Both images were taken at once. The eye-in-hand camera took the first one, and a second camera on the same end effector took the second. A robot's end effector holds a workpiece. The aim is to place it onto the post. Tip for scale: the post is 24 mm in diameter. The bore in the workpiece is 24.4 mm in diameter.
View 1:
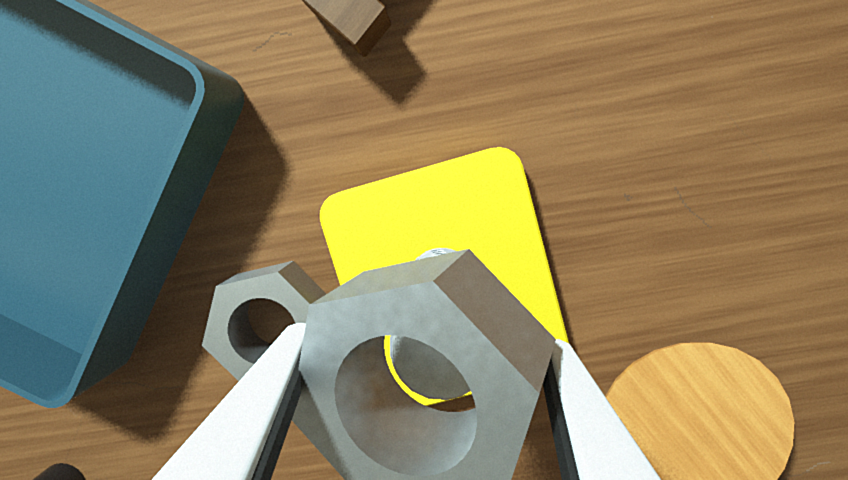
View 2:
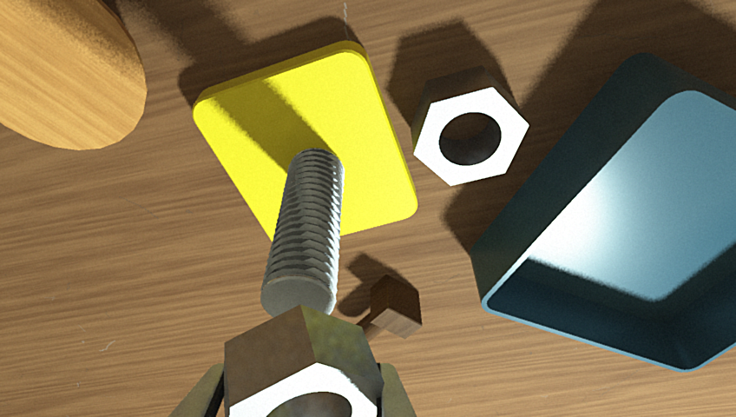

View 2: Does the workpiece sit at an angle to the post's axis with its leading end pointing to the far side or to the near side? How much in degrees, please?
Far side, 8.9°
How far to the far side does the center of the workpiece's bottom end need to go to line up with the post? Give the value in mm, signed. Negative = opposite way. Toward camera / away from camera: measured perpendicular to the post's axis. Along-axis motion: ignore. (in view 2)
-5.8
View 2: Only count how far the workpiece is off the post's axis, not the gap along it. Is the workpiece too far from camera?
Yes
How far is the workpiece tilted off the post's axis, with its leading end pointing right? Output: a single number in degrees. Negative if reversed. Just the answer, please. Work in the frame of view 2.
-16.3
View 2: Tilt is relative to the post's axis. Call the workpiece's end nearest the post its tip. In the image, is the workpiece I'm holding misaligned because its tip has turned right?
No
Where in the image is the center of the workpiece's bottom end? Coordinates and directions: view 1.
(442, 354)
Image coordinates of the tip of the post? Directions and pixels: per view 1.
(441, 352)
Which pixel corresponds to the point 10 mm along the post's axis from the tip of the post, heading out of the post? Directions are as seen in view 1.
(441, 370)
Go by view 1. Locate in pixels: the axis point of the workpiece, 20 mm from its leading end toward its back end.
(403, 406)
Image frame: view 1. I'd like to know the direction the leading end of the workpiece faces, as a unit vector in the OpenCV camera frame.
[0.34, -0.22, 0.91]
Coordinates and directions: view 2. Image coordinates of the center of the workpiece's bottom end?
(292, 361)
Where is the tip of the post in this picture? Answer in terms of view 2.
(297, 303)
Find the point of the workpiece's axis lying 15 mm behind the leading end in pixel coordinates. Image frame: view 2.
(303, 405)
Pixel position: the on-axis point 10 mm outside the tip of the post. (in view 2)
(293, 329)
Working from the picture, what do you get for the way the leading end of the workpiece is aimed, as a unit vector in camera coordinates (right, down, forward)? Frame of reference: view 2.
[-0.30, -0.52, 0.80]
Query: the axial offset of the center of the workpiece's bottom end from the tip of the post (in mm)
16.5 mm
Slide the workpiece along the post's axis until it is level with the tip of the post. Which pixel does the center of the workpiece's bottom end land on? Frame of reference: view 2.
(299, 315)
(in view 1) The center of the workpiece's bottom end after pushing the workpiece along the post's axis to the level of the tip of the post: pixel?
(442, 327)
